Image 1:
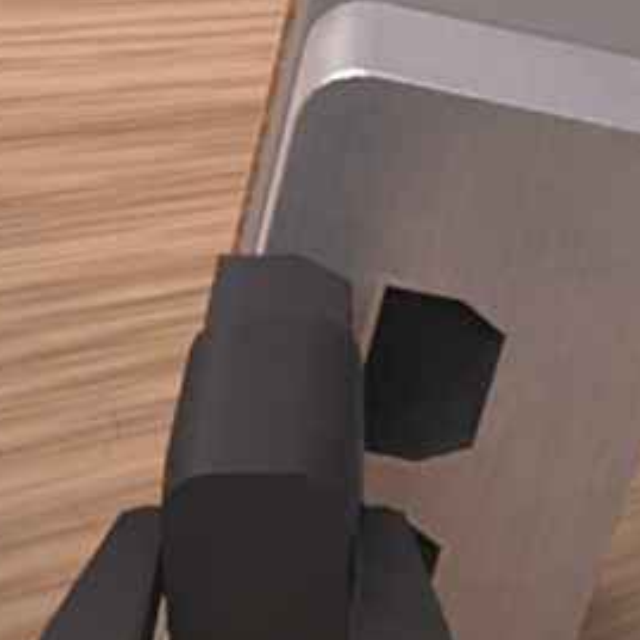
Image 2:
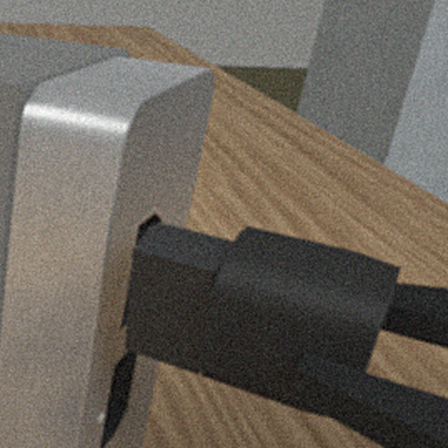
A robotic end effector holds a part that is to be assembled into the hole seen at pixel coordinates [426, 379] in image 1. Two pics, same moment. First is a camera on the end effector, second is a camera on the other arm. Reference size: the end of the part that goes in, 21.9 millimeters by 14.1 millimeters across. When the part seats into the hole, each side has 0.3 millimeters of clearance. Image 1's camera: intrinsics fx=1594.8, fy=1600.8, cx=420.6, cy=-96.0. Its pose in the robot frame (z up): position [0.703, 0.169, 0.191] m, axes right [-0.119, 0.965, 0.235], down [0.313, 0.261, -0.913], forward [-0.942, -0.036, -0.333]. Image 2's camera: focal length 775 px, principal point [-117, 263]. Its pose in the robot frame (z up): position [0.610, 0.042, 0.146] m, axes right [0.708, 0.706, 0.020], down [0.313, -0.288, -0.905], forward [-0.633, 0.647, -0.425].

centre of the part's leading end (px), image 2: [144, 279]
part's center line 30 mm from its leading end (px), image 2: [334, 335]
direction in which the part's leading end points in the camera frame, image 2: [-0.79, -0.28, 0.55]

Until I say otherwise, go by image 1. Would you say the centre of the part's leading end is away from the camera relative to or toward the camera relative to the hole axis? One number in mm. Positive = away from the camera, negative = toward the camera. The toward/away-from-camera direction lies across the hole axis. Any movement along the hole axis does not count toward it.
-8.6

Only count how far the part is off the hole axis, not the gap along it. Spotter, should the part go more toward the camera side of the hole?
No
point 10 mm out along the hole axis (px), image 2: [193, 282]

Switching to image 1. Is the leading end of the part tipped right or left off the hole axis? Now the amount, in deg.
right, 0.4°

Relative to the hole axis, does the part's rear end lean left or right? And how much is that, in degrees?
left, 0.4°
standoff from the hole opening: 5.7 mm
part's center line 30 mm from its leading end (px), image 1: [262, 539]

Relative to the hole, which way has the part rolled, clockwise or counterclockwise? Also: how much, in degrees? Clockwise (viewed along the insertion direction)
counterclockwise, 13.6°

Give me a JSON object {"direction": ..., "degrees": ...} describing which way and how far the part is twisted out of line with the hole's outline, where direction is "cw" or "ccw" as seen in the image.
{"direction": "ccw", "degrees": 13.6}
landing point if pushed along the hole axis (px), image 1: [291, 309]
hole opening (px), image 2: [142, 267]
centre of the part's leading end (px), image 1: [288, 340]
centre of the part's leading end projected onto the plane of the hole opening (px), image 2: [113, 270]
